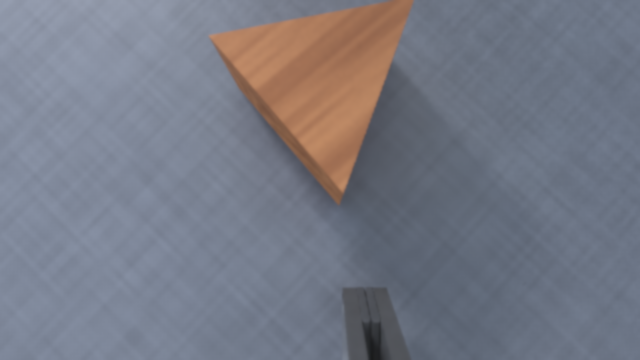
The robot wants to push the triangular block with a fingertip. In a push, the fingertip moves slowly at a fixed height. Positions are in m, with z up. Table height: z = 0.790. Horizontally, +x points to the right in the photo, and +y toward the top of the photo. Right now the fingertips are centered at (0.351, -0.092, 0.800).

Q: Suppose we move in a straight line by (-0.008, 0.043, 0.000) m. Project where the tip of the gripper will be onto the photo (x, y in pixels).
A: (334, 161)

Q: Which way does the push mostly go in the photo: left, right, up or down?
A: up

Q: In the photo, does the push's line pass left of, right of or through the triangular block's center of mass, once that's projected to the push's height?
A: Through it

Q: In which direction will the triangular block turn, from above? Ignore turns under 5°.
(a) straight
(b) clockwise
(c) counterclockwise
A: a

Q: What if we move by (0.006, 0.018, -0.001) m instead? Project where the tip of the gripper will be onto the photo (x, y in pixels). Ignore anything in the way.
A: (386, 251)

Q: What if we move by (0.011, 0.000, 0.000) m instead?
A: (403, 317)

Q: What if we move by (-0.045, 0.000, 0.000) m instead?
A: (201, 317)
